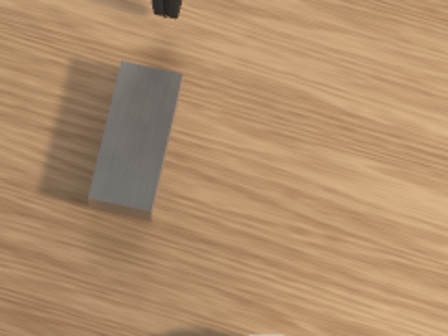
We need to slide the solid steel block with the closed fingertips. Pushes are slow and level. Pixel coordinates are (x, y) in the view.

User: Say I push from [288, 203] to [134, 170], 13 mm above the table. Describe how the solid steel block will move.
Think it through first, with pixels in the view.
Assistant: In the view, it goes mostly left.
The center of mass is at [136, 141].
The push's line passes below the center of mass.
Pushing left, below the center of mass, turns it clockwise.
Answer: It slides, and turns clockwise by about 25° (seen from above).
